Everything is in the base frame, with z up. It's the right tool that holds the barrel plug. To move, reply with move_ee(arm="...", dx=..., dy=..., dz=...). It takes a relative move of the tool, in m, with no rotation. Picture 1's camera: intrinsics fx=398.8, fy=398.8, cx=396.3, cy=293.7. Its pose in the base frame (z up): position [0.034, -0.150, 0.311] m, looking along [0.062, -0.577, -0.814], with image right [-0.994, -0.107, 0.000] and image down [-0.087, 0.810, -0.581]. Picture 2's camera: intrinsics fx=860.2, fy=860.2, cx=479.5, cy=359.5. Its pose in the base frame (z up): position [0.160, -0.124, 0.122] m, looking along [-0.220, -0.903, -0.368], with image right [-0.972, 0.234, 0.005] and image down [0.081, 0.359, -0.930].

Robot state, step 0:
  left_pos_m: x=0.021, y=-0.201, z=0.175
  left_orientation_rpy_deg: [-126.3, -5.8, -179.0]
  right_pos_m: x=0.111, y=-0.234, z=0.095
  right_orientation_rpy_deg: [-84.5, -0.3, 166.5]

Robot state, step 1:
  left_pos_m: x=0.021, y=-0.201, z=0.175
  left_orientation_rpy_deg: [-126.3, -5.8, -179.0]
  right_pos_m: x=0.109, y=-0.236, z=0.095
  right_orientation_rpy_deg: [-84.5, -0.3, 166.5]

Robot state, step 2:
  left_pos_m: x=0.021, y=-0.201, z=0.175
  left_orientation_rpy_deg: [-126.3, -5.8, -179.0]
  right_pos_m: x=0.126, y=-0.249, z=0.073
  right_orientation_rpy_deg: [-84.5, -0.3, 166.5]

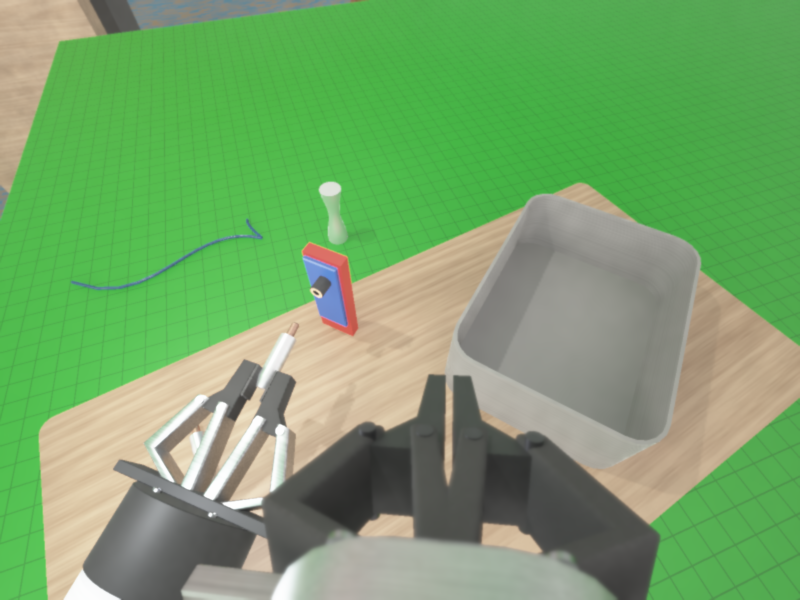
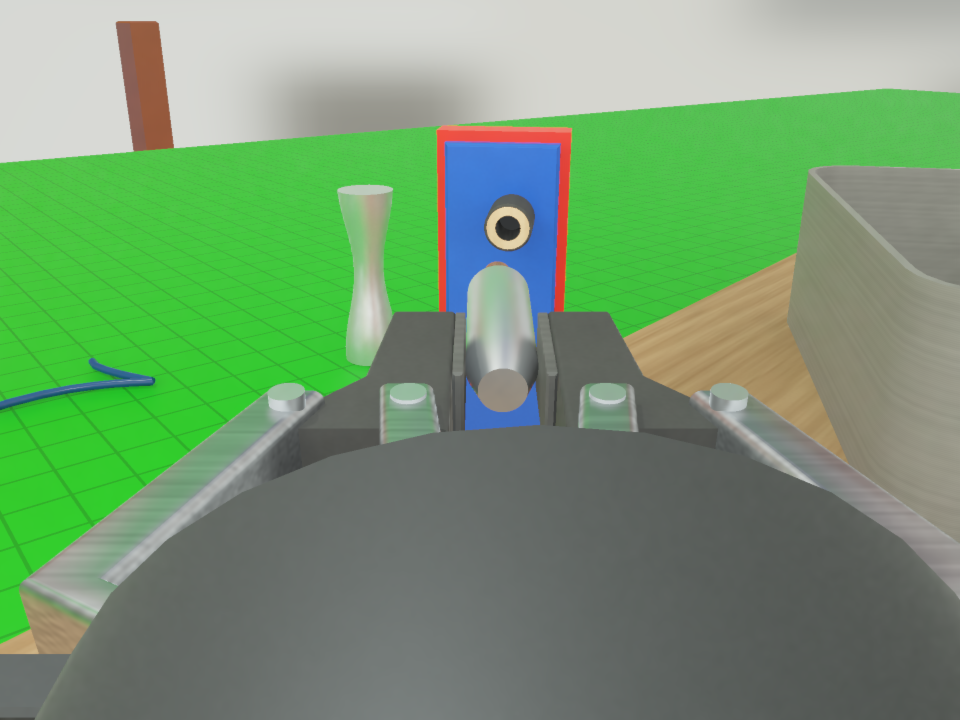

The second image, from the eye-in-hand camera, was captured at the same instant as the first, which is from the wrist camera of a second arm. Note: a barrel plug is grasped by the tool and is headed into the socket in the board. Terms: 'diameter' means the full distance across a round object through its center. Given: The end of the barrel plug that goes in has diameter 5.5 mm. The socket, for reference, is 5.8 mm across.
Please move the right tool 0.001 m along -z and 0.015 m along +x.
move_ee(arm="right", dx=0.015, dy=0.000, dz=-0.001)
